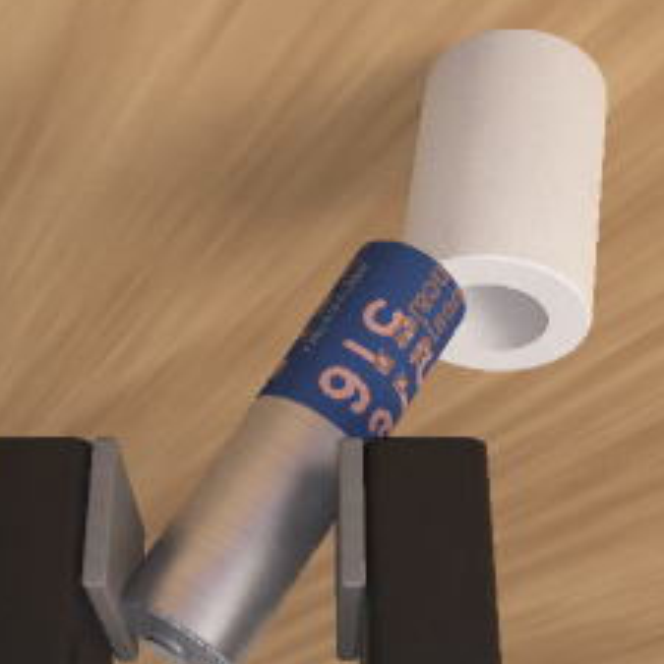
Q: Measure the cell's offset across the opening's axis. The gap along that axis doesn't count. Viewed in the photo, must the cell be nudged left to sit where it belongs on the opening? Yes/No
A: No

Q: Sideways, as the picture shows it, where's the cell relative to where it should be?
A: Too far left

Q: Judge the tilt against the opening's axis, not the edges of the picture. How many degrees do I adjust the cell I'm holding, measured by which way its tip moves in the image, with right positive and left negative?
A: -22°

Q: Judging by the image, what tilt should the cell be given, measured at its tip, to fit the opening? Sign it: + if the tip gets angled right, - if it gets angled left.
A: -22°

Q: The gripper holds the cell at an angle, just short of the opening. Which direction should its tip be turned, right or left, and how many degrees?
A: Left, 22 degrees

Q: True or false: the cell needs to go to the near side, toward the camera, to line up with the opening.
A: False

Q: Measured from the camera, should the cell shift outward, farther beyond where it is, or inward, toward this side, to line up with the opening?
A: Outward
